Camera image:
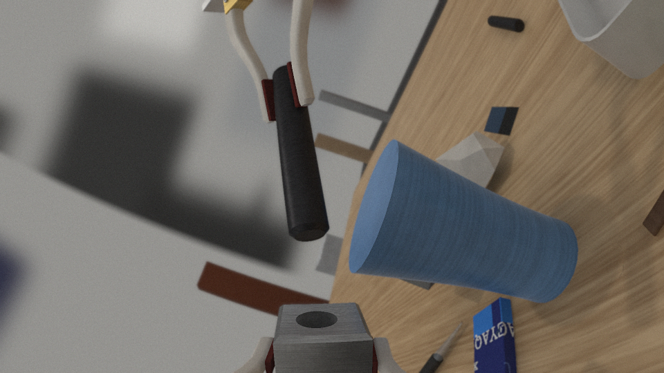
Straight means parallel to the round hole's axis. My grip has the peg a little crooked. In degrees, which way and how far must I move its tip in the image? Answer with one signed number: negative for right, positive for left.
7°
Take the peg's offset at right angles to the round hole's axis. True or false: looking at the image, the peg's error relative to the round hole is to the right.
False
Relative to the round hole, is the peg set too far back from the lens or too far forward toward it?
Too far back from the lens, 4.8 mm.
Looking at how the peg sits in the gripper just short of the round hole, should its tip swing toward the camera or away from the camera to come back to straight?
Its tip should swing 32° away from the camera.
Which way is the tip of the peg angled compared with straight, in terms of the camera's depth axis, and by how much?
Toward the camera, 32°
